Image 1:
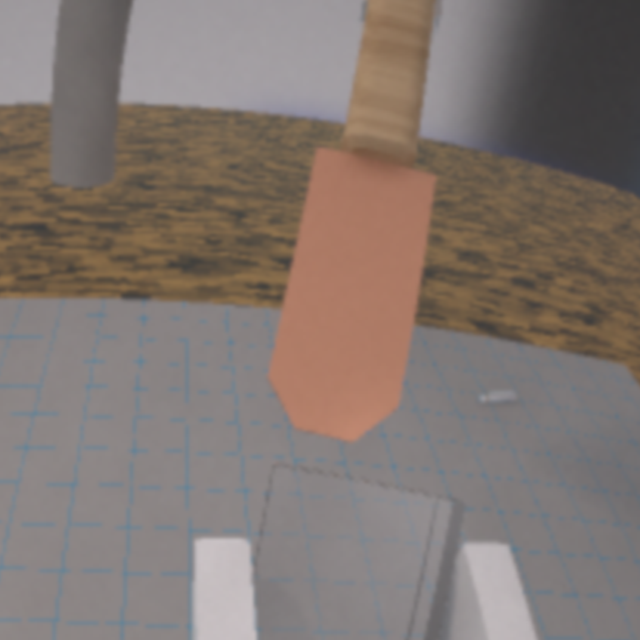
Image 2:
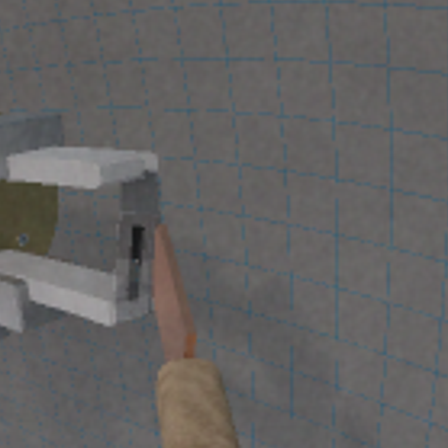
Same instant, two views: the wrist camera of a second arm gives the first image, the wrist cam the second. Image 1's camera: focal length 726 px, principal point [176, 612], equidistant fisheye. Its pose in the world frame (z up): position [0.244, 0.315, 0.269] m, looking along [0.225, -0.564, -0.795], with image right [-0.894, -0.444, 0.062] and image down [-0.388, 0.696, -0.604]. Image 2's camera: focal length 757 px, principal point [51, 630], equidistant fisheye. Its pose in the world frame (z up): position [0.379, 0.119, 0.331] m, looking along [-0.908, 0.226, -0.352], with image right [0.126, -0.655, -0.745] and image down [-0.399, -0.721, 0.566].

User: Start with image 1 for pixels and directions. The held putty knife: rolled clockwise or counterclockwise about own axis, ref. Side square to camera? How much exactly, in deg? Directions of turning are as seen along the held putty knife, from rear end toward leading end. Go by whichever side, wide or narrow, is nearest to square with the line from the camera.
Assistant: Counterclockwise, 4°

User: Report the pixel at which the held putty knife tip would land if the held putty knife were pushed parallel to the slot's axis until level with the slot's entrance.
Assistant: [317, 473]

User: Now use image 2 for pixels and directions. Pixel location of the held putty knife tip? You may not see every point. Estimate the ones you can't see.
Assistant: [156, 249]

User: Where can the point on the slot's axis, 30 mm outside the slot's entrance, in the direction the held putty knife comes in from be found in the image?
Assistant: [134, 319]

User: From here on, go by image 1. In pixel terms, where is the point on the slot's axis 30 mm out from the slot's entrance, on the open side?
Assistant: [395, 312]

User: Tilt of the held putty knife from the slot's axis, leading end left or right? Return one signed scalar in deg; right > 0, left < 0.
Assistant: -2

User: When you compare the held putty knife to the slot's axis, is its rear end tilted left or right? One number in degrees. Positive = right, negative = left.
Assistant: 2

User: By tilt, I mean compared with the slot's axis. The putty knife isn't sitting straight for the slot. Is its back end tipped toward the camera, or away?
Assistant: Away

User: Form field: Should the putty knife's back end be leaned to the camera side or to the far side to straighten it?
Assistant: The back end should be leaned 6° to the camera side.

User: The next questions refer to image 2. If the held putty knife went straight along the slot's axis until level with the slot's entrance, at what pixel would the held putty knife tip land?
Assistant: [155, 239]

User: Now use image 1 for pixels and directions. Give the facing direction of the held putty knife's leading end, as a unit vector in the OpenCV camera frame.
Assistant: [-0.22, 0.97, 0.08]

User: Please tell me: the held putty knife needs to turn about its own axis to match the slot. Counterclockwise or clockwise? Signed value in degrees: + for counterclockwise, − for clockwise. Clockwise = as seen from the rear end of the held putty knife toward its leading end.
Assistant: -3

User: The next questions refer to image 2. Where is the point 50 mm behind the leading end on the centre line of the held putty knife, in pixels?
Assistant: [182, 359]

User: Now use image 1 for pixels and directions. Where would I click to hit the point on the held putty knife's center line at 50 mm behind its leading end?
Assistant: [370, 193]

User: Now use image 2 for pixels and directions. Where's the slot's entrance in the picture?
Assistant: [135, 265]

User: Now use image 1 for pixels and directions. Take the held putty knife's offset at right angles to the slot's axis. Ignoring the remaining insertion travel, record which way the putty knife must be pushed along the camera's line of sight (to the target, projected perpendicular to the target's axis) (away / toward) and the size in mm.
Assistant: Toward, 4 mm

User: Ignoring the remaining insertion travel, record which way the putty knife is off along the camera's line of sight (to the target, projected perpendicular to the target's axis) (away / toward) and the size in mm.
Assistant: Away, 4 mm

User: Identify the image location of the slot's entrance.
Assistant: [368, 481]

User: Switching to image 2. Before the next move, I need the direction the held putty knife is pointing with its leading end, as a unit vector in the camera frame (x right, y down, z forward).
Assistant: [-0.01, -0.84, 0.54]

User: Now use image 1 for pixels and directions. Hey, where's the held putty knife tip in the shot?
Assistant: [323, 435]
